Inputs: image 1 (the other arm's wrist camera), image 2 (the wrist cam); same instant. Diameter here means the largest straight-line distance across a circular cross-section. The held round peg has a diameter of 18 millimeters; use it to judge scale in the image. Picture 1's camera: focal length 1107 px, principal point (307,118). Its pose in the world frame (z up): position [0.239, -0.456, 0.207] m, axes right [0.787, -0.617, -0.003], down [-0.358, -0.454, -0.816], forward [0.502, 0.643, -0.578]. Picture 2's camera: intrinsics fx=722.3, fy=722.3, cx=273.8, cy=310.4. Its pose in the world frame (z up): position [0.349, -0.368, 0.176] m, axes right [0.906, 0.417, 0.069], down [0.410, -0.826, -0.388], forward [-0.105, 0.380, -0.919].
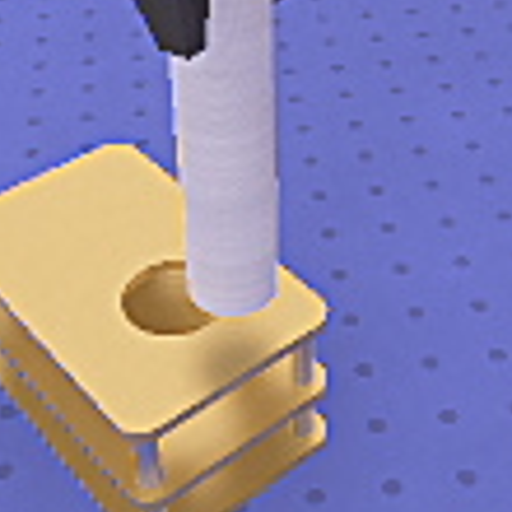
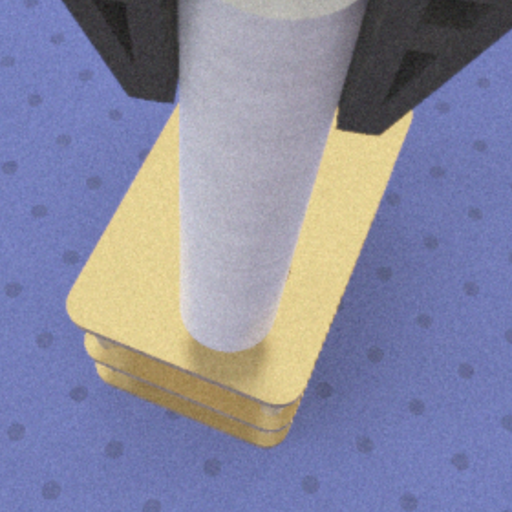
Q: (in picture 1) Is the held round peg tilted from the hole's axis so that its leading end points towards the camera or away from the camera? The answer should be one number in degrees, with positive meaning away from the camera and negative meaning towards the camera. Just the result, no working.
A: -3.1

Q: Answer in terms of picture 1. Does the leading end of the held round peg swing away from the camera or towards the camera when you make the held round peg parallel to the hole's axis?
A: Away

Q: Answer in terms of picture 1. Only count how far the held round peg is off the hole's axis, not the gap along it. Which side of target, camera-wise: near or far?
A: Near.

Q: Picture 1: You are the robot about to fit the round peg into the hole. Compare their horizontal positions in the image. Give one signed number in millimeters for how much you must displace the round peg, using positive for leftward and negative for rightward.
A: +12.0 mm

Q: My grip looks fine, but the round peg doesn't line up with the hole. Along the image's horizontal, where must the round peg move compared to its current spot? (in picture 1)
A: To the left of it.
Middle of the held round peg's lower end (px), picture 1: (233,285)
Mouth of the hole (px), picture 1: (175,296)
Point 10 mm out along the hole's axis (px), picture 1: (171,261)
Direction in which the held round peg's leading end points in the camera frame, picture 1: [0.00, 0.85, 0.53]
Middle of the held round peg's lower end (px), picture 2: (228,306)
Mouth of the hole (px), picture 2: (237,259)
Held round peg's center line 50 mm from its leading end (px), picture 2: (252,139)
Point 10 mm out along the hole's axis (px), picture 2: (238,236)
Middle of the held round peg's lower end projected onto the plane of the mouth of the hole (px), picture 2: (227,329)
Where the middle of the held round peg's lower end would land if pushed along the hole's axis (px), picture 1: (235,326)
